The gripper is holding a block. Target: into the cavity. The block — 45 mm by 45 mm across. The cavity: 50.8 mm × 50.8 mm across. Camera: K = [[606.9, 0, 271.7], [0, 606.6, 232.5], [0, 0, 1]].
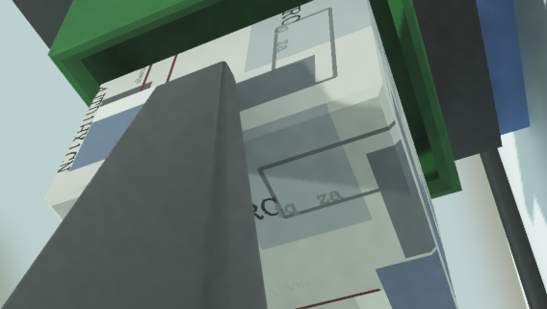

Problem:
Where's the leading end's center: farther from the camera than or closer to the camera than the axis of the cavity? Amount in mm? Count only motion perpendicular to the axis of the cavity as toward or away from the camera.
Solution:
closer, 0.2 mm

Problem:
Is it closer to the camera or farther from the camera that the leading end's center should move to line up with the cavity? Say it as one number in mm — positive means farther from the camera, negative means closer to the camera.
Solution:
0.2

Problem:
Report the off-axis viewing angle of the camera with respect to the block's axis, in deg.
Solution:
34.3 degrees

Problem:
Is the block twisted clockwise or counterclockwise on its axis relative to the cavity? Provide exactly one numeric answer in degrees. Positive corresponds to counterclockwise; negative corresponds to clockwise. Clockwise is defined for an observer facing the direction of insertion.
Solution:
0.0

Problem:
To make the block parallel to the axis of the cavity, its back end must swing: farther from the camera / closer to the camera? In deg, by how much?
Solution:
farther, 4.8 degrees

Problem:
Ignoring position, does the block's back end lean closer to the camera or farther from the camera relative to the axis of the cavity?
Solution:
closer

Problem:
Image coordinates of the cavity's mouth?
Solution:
(275,130)

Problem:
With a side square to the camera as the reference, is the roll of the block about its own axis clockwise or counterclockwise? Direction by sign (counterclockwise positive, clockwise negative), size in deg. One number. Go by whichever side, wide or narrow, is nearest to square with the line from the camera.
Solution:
25.1

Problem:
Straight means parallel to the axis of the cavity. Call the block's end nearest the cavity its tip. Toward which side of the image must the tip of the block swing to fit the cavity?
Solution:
Left

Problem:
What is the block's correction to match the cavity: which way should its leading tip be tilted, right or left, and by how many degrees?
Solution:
Left, 2.2 degrees

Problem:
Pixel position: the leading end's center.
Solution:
(278,146)

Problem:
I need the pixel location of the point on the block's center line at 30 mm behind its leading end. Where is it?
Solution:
(271,266)

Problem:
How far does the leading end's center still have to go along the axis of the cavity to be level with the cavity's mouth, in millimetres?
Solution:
4.6 mm

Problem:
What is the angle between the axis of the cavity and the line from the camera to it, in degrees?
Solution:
37.6 degrees

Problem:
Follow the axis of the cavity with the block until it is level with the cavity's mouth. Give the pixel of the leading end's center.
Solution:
(278,130)

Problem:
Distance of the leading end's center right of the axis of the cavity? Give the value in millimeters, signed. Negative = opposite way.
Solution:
0.4

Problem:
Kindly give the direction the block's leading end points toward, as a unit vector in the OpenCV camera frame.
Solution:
[0.04, -0.67, 0.74]

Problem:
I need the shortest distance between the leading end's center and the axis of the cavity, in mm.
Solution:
0.5 mm
